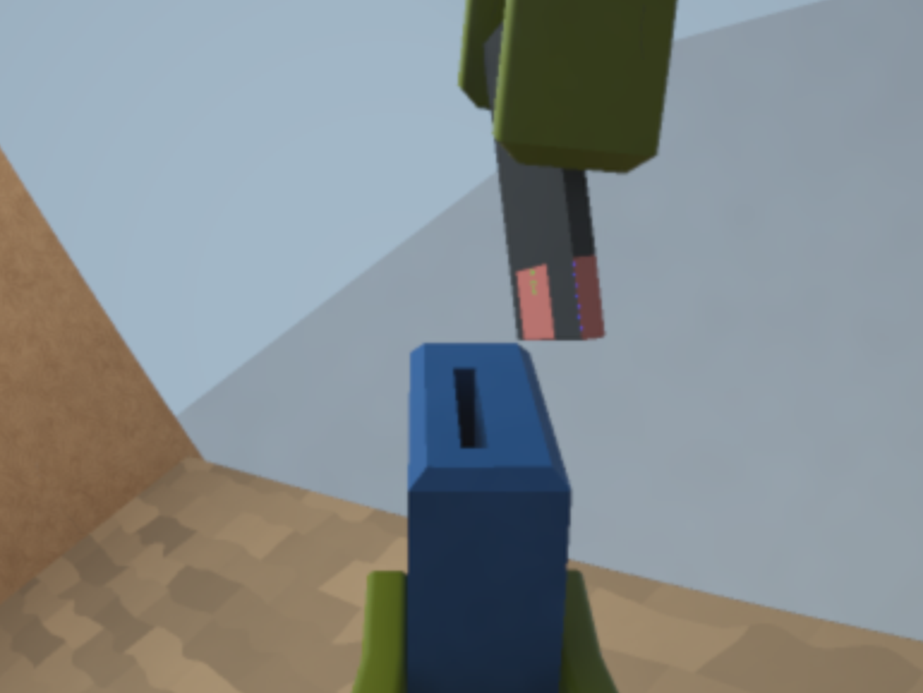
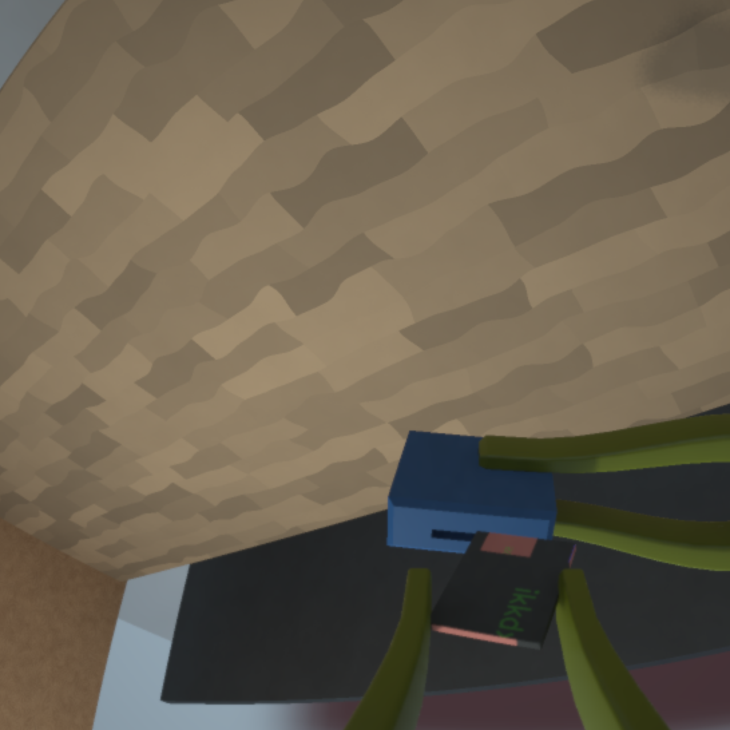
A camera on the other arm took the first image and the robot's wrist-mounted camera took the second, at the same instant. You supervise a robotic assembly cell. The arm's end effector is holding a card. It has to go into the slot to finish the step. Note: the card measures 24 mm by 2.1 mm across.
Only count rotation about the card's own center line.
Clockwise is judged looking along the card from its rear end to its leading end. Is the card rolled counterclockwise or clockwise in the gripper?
Counterclockwise
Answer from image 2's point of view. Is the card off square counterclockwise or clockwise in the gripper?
Counterclockwise
